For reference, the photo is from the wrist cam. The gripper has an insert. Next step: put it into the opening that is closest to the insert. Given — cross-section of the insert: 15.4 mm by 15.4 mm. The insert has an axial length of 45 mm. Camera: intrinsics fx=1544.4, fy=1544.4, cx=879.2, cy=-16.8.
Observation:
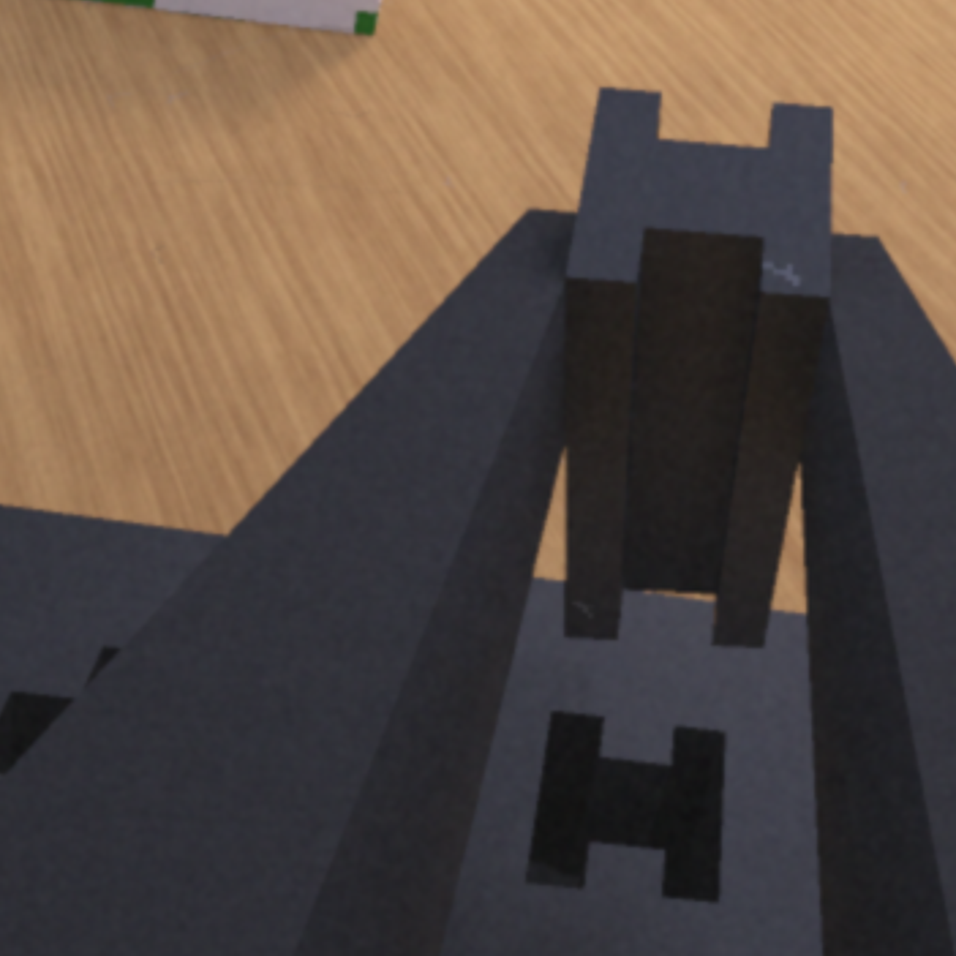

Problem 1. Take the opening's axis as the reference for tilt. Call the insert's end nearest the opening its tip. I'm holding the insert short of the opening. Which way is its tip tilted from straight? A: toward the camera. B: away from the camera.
B
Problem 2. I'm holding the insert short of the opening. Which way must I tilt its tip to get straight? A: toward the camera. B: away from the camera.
A
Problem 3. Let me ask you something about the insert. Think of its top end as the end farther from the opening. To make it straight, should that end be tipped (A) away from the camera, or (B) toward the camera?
A
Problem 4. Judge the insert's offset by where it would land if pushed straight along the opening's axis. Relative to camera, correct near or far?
Near
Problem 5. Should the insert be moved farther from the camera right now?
No
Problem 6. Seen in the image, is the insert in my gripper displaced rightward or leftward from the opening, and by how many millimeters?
Leftward, 2.2 mm
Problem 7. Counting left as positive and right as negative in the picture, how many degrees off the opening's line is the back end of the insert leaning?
5°
